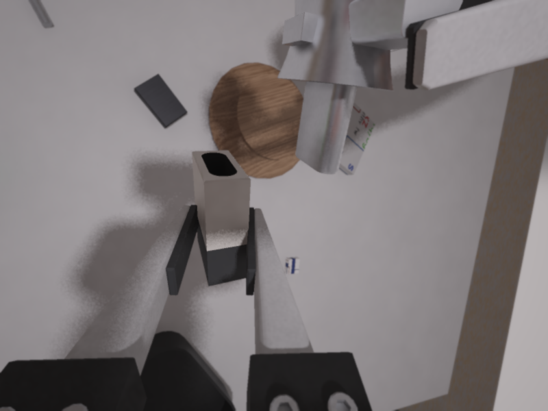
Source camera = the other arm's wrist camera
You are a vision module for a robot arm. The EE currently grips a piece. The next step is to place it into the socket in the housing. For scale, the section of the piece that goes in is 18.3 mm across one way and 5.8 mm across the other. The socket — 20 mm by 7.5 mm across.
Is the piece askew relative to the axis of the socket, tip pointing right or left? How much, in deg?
left, 1°
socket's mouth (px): (218,163)
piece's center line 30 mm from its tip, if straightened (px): (337,33)
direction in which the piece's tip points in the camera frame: [-0.11, 0.90, 0.43]

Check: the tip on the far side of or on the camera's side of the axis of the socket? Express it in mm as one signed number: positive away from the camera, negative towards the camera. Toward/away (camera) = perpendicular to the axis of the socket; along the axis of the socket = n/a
-2.4

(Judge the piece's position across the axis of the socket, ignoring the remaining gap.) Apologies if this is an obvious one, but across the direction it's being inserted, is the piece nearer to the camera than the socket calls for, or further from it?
nearer
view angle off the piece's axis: 75°
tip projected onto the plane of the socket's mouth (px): (312,173)
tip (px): (314,163)
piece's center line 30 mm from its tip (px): (338,34)

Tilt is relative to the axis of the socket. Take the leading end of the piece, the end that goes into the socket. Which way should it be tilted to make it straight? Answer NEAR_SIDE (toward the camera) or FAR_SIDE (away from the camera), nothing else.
FAR_SIDE

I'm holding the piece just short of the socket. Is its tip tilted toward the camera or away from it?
Toward the camera.
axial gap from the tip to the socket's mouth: 3.1 mm

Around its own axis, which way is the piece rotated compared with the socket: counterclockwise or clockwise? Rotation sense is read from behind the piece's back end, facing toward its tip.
clockwise

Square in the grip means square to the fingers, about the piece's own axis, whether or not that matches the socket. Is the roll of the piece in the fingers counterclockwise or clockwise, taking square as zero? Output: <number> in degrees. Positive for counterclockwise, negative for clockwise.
0
